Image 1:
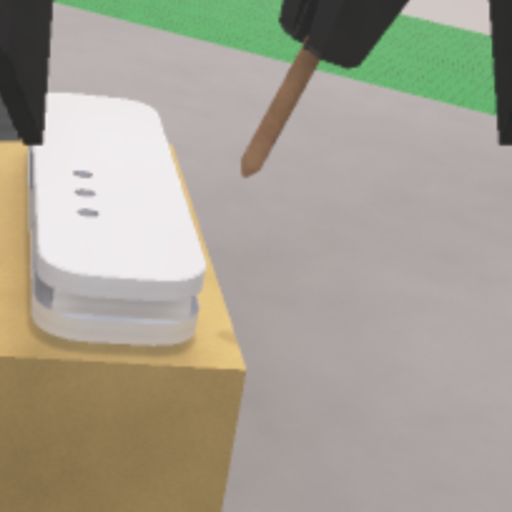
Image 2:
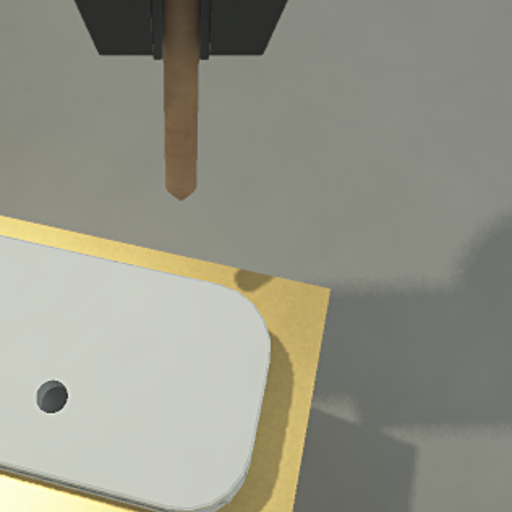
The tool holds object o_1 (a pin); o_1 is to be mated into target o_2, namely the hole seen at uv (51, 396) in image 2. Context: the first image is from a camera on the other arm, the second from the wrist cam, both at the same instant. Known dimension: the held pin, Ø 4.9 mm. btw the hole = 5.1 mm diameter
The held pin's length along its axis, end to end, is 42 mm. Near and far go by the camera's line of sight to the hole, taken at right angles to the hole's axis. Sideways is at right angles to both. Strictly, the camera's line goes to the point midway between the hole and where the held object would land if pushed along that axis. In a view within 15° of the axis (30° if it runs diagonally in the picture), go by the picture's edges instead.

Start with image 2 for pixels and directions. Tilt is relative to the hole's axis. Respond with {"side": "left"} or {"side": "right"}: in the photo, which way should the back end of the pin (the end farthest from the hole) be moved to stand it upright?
{"side": "left"}
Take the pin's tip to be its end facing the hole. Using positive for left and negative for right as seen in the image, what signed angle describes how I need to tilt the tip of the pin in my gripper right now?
-9.8°
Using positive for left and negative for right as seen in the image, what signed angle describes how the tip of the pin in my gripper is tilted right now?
9.8°
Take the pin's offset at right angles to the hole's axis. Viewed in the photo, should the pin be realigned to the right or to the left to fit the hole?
Left
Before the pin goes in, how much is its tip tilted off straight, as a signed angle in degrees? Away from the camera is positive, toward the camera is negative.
-17.4°
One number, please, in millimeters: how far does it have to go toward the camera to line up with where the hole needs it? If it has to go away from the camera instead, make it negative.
+16.4 mm
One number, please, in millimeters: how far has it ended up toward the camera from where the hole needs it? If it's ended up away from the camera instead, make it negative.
-16.4 mm
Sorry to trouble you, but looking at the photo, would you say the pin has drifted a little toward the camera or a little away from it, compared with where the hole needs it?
away
